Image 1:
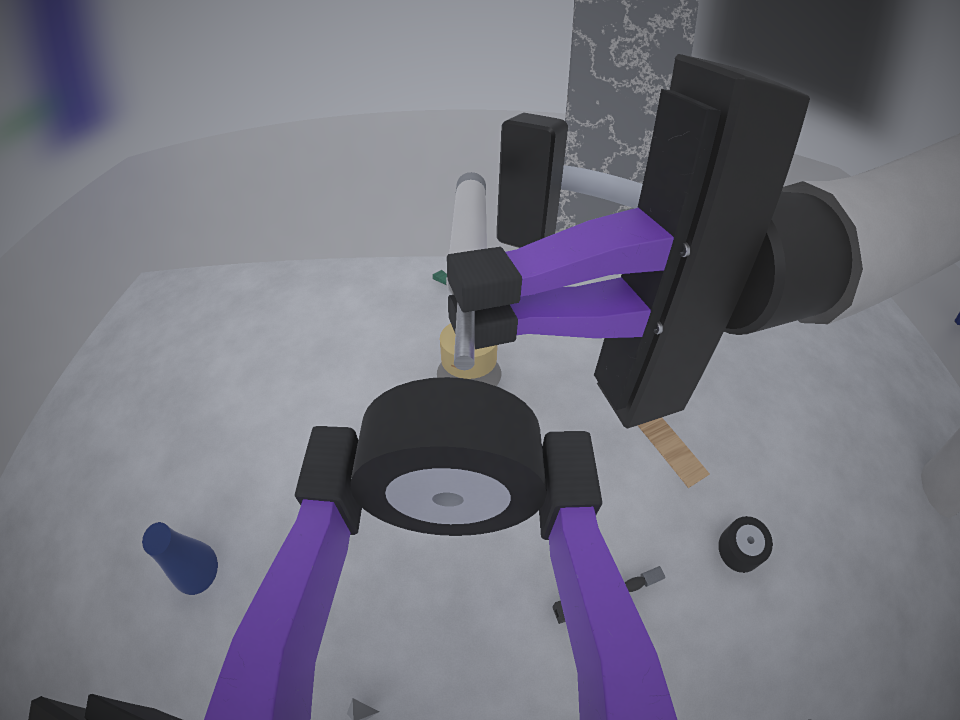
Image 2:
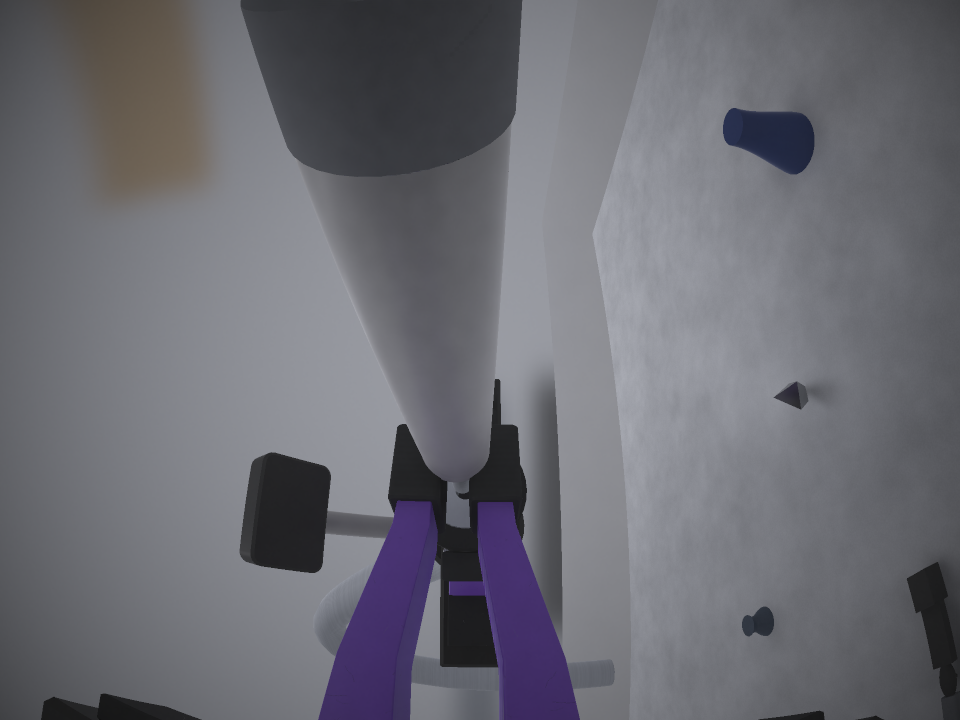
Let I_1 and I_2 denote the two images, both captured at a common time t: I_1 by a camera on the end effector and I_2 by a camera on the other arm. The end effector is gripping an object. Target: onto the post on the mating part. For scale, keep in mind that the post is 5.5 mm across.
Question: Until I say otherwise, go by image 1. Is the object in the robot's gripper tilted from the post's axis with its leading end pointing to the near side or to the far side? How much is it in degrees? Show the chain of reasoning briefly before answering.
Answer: If it were straight, the object would be seen about 55° from end-on
It's seen about 55° from end-on
Its tail end leans 55 - 55 = 0°
Answer: 0°
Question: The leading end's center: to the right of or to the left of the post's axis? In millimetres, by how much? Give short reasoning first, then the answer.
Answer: Leading end at (450, 434), post at (464, 363)
Gap along the axis ≈ 23.0 mm
Pushed straight on, it lands at (454, 362)
Its miss has a component of 9.5 px left
Scale that way ≈ 3.8 px/mm
Offset = 9.5 / 3.8 = 2.5 mm
Answer: left, 2.5 mm
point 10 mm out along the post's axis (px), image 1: (463, 391)
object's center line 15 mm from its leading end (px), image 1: (448, 492)
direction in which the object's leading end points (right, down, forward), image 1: [0.00, -0.71, 0.70]
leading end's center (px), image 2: (465, 489)
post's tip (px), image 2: (462, 483)
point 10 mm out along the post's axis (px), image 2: (463, 490)
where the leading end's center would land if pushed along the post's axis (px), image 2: (462, 475)
